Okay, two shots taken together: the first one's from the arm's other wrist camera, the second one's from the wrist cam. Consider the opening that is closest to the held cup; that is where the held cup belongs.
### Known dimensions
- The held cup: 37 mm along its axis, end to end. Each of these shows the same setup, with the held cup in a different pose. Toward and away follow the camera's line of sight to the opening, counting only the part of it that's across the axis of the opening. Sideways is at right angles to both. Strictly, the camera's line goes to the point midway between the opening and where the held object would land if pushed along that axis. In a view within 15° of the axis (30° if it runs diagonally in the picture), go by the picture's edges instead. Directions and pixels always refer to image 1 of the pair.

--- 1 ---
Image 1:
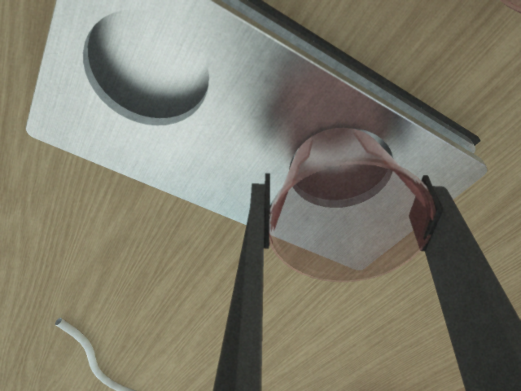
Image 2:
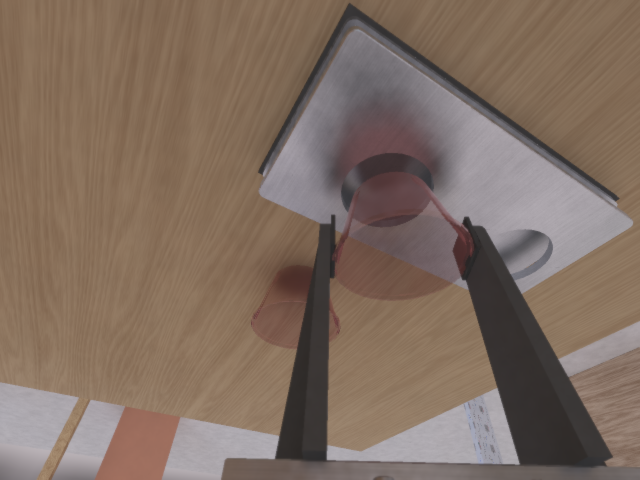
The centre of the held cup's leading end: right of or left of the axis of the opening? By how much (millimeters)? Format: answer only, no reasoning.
left, 0.9 mm
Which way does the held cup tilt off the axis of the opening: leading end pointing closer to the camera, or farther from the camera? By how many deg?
farther, 4°
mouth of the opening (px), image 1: (340, 171)
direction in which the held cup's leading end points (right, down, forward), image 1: [0.04, -0.64, 0.77]

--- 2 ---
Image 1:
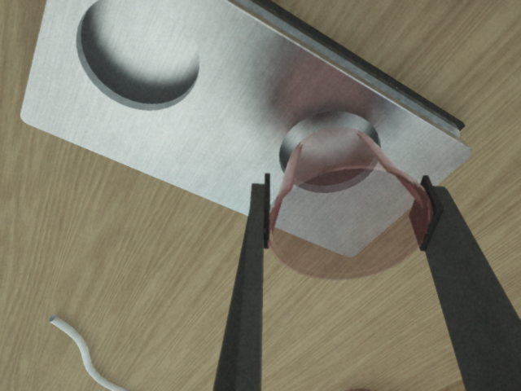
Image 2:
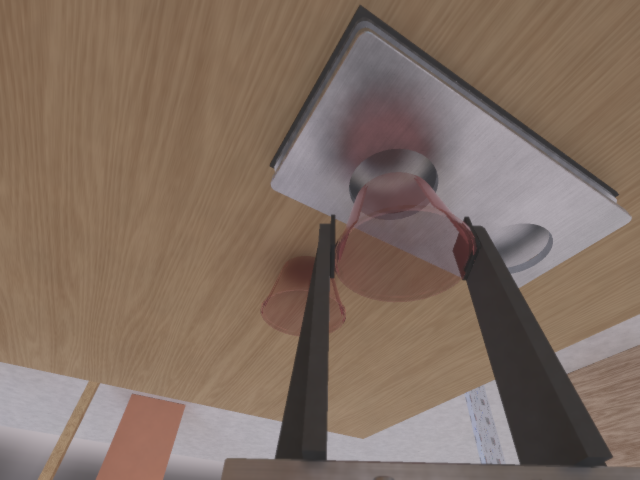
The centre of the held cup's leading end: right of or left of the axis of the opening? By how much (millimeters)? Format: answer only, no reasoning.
right, 0.9 mm
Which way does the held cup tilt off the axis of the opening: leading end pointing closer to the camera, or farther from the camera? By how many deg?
0°
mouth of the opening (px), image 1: (329, 155)
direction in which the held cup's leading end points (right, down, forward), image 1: [0.00, -0.67, 0.74]

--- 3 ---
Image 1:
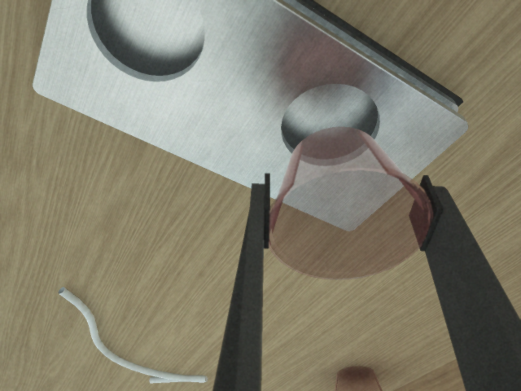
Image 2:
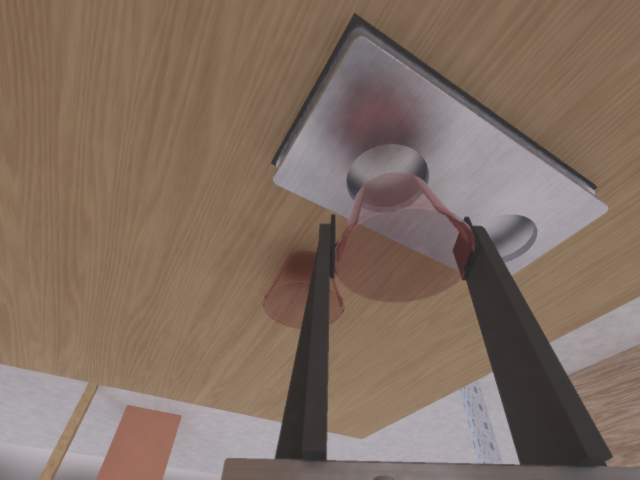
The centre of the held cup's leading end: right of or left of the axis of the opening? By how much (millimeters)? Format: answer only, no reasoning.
left, 0.5 mm
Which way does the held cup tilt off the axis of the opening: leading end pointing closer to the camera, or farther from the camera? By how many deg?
0°
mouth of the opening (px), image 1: (329, 128)
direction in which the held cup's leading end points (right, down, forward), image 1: [0.02, -0.69, 0.73]

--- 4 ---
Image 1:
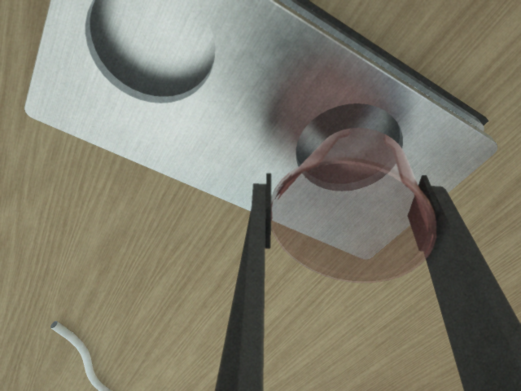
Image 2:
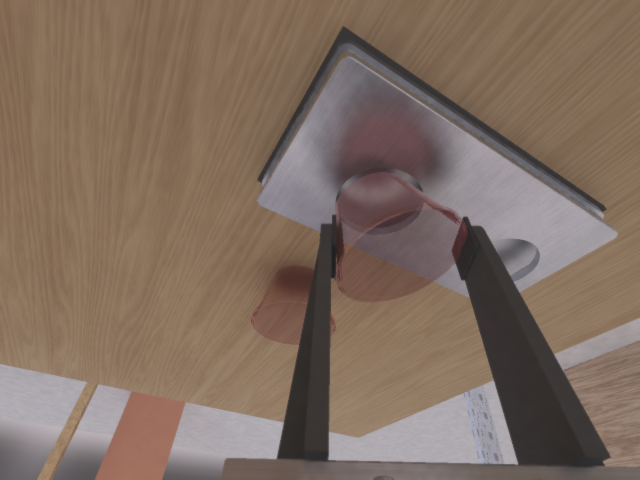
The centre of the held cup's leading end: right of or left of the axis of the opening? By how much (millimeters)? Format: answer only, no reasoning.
right, 2.4 mm
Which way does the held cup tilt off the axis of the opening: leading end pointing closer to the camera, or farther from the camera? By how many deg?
farther, 6°
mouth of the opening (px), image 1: (348, 151)
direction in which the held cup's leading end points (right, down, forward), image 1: [0.29, -0.63, 0.72]

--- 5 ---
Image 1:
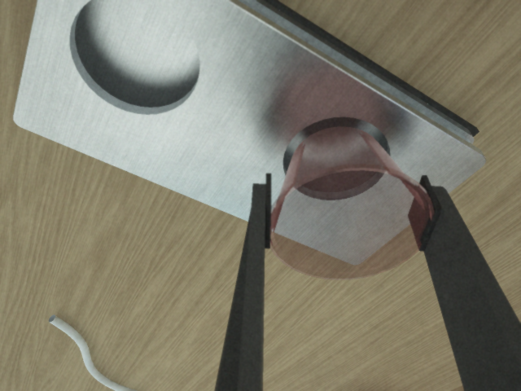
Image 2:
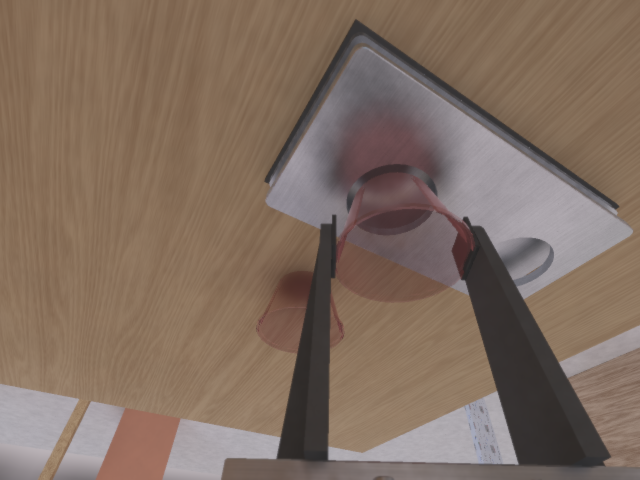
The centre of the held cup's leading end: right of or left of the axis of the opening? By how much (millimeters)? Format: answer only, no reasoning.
0.0 mm
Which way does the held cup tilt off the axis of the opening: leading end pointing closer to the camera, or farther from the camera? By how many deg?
0°
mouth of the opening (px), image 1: (335, 162)
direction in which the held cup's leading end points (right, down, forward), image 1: [0.02, -0.69, 0.73]

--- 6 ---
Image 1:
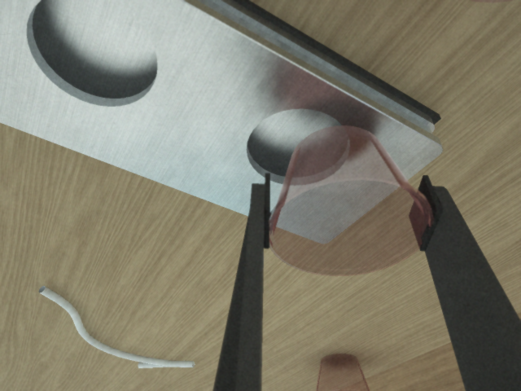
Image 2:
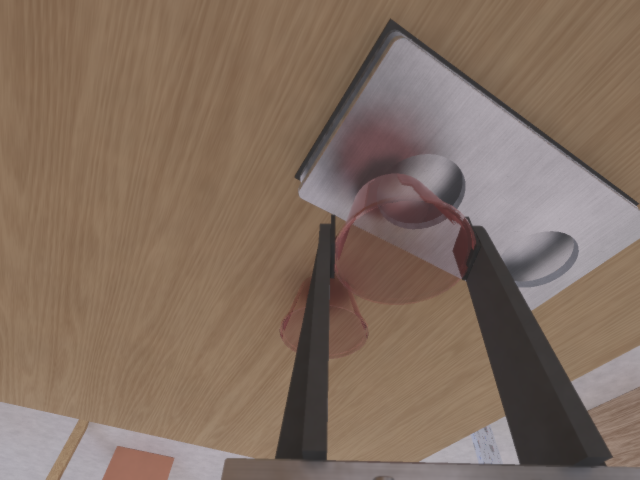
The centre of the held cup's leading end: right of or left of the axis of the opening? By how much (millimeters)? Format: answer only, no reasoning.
right, 16.0 mm
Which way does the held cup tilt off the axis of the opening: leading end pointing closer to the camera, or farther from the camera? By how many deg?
0°
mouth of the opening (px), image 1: (297, 150)
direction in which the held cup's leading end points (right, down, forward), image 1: [0.02, -0.75, 0.66]
